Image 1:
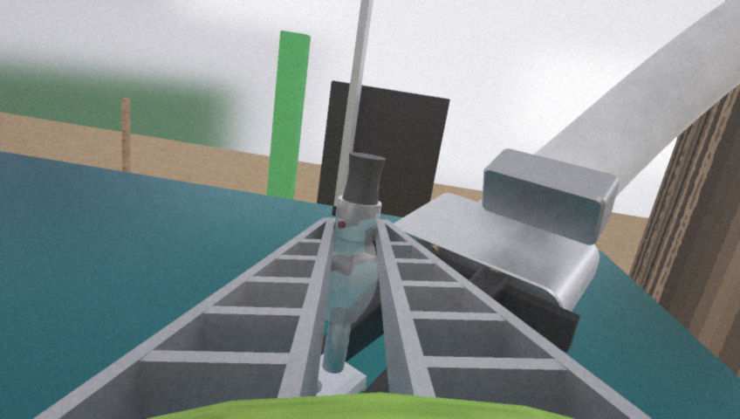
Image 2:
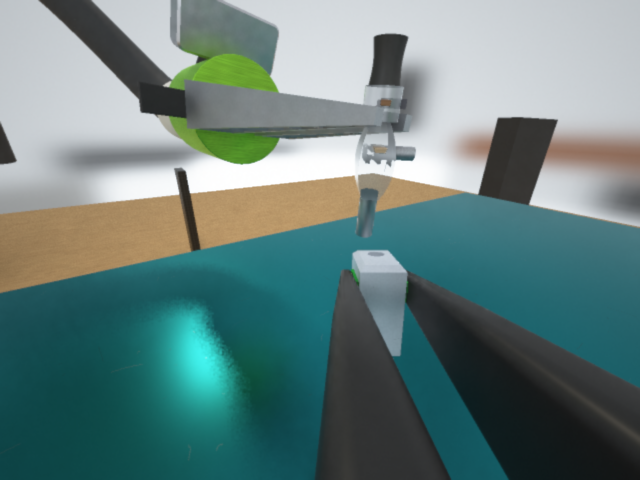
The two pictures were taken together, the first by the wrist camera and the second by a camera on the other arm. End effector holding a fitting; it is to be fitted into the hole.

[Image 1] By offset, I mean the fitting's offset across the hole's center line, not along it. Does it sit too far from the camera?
No.
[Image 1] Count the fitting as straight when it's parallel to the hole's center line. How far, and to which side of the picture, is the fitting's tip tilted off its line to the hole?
7° to the left
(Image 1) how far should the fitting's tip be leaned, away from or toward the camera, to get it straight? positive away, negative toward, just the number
+12°
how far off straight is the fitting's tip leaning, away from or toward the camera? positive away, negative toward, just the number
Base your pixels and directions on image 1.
-12°
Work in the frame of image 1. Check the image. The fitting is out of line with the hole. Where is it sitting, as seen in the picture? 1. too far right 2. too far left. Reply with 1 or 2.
1
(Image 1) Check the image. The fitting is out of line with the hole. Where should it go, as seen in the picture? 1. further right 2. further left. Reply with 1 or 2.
2
